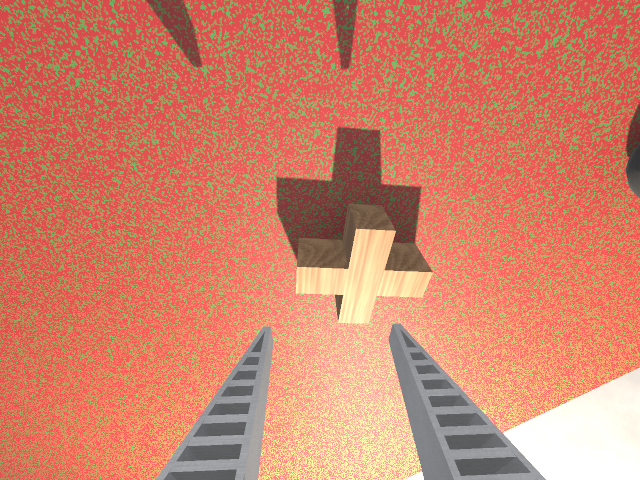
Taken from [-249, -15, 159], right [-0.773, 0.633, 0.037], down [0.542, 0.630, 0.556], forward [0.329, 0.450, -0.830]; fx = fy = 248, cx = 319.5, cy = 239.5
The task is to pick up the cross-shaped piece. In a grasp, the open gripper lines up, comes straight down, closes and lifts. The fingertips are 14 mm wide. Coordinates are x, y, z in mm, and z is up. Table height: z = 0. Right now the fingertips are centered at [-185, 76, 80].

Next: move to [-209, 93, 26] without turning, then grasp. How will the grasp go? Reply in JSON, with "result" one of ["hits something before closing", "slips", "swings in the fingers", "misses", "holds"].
{"result": "hits something before closing"}

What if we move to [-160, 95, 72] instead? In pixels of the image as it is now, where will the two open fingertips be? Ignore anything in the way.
[267, 355] and [367, 352]

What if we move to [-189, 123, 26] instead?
[327, 299] and [405, 298]

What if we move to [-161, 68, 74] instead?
[231, 337] and [342, 334]

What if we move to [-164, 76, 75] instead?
[245, 342] and [354, 339]
